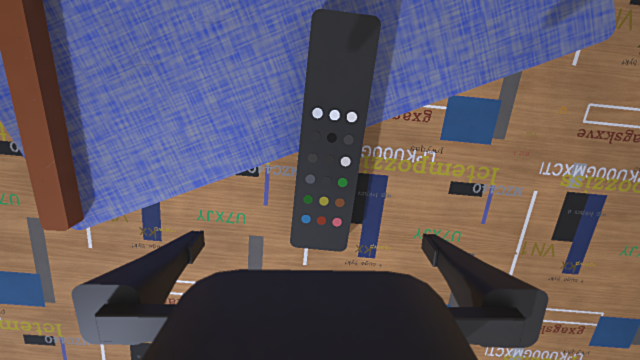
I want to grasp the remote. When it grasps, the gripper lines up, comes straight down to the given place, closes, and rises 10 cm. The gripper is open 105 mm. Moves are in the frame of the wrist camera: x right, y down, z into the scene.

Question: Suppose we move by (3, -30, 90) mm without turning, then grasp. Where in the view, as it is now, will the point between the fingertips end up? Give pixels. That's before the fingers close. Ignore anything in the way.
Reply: (320, 177)

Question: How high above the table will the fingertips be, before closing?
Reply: 10 mm

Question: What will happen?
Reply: It's held firmly, and lifts cleanly.
